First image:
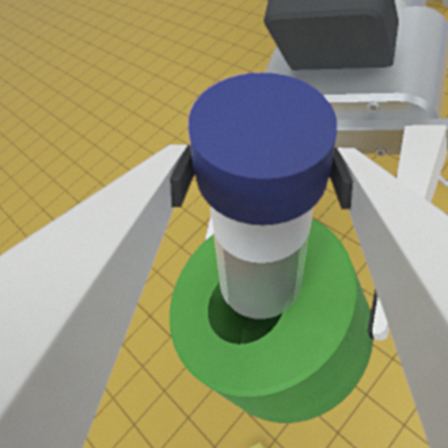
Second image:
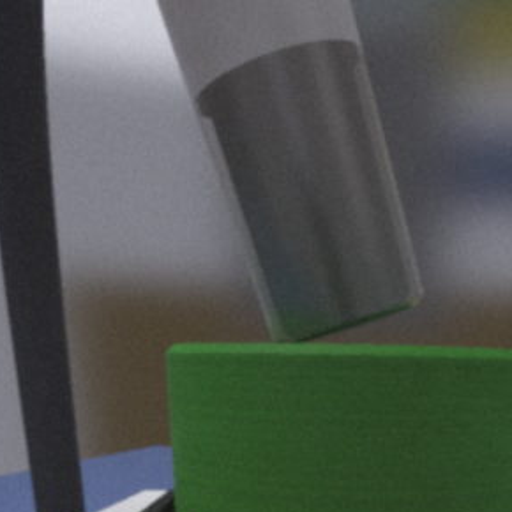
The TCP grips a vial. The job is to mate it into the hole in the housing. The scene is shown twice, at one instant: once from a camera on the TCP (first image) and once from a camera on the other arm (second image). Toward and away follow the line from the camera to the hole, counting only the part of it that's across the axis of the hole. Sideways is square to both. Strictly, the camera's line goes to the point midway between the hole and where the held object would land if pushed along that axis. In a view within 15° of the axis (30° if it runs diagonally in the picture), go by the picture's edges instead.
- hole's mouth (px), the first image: [245, 303]
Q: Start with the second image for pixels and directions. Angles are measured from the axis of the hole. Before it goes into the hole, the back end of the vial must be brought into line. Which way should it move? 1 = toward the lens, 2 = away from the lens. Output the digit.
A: 2
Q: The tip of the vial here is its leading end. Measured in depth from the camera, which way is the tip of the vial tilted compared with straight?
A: Away from the camera
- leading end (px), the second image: [350, 324]
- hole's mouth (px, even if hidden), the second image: [378, 351]
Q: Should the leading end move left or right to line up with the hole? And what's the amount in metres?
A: right, 0.0042 m
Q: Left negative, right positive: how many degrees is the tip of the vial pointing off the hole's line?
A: 17.9°
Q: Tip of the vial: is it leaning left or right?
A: Right.
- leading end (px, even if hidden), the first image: [260, 281]
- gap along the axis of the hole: 0.0034 m
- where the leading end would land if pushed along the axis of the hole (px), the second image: [349, 349]
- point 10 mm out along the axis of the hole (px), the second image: [379, 281]
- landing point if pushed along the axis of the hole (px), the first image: [264, 286]
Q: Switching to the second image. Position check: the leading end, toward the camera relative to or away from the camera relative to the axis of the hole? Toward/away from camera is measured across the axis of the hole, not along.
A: toward
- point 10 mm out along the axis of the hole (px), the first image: [232, 288]
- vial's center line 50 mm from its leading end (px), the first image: [262, 163]
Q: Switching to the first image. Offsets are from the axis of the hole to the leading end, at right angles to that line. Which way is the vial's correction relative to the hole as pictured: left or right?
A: Left
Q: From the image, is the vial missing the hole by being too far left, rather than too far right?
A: No
